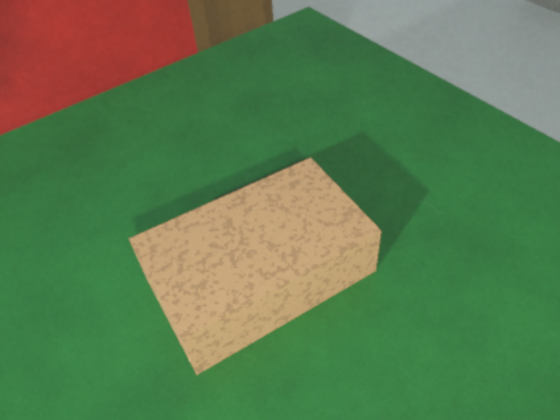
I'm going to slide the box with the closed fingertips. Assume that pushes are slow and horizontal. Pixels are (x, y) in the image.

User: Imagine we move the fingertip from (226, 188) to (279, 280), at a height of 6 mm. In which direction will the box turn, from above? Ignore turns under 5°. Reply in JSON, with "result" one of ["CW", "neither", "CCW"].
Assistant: {"result": "CW"}
